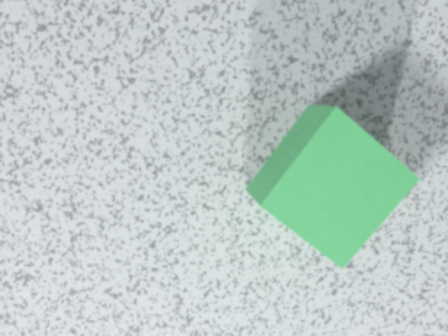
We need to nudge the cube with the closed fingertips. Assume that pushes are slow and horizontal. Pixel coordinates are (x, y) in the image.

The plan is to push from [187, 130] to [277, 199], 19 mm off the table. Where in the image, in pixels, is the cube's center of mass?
[324, 184]

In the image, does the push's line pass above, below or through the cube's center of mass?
Below it

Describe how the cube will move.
It slides, and turns counterclockwise by about 35° (seen from above).
